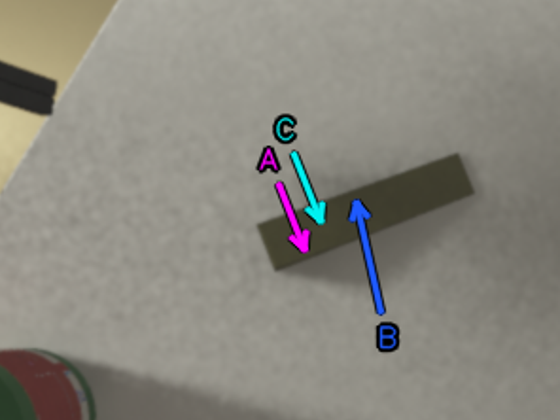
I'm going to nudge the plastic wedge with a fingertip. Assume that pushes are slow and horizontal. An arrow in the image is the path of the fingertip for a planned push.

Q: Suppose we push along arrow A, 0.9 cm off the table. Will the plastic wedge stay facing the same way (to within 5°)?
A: No.
